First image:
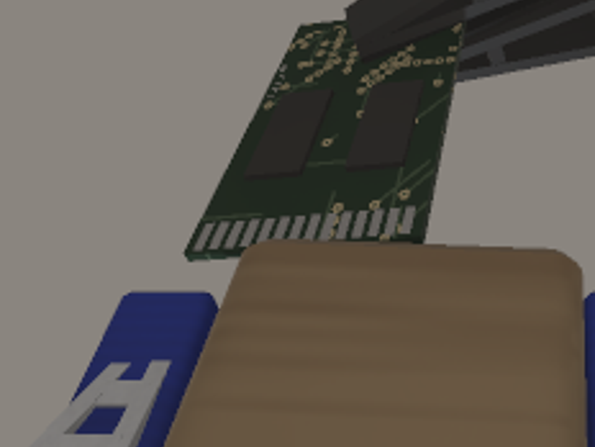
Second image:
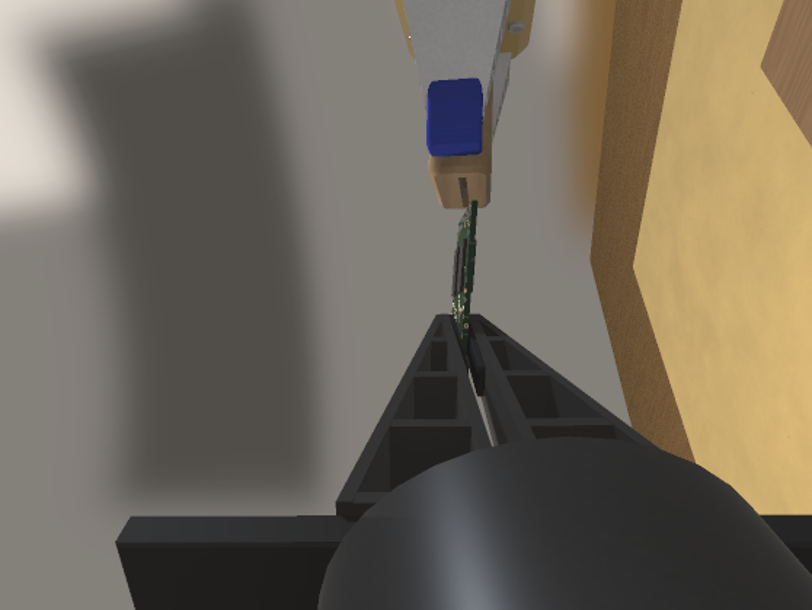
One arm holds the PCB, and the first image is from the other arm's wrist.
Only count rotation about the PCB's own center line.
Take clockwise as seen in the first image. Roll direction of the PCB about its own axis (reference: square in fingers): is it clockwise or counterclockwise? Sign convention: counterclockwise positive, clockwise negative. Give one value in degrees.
0
